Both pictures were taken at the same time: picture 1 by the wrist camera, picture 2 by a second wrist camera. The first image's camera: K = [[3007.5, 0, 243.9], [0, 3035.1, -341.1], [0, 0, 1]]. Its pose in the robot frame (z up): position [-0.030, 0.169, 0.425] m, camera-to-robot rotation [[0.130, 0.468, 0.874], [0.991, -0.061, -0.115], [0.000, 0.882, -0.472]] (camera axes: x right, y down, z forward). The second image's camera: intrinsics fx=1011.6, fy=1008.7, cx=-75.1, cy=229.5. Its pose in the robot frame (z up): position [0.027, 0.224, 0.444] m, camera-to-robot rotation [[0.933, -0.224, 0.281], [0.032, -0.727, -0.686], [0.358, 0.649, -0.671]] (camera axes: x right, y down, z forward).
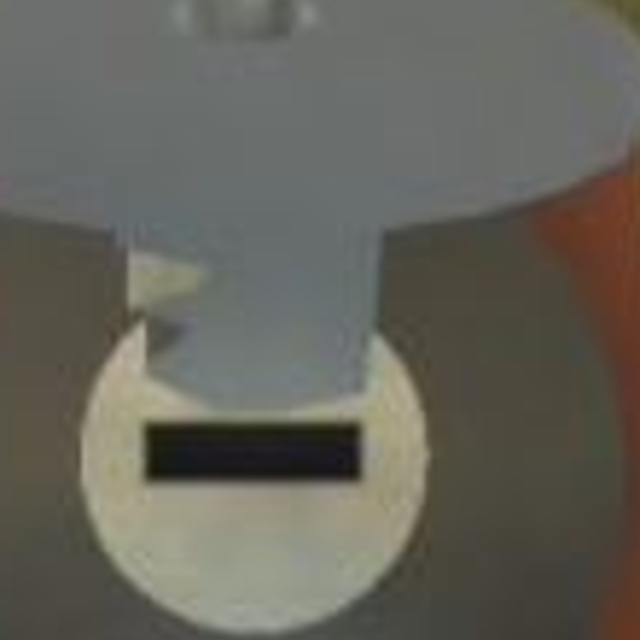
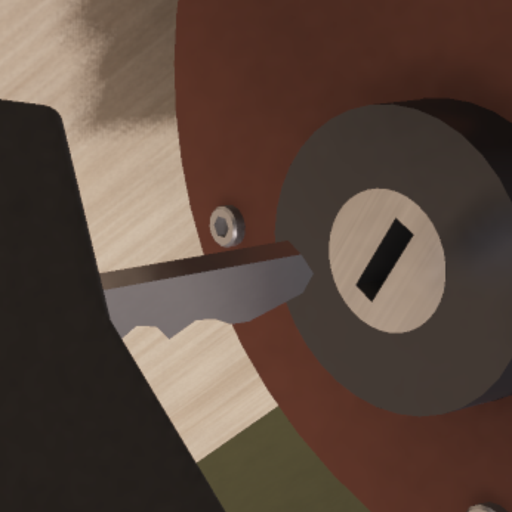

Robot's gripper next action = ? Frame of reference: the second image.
It's lined up and straight, so push it straight in.
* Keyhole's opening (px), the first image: (253, 452)
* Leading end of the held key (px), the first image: (252, 387)
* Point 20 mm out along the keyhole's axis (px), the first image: (253, 319)
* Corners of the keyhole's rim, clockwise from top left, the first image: (143, 420), (363, 420), (364, 484), (142, 484)
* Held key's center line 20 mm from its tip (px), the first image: (248, 231)
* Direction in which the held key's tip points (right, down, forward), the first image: [0.01, 0.47, 0.88]
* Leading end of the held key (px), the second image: (301, 276)
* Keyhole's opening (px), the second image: (383, 260)
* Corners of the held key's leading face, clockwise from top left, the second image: (300, 259), (313, 273), (302, 292), (290, 278)
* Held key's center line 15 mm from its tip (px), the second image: (173, 300)
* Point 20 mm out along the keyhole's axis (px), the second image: (222, 290)
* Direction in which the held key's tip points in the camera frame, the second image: [0.92, -0.13, 0.36]
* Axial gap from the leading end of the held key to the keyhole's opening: 11 mm
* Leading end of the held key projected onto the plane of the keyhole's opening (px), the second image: (383, 260)
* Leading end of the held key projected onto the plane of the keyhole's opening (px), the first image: (253, 452)
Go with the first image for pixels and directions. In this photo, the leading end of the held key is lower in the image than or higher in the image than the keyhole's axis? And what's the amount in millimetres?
0 mm
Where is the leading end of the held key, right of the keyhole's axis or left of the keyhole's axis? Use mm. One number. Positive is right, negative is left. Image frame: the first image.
0
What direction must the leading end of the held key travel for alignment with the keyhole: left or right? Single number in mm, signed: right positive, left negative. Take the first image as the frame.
0
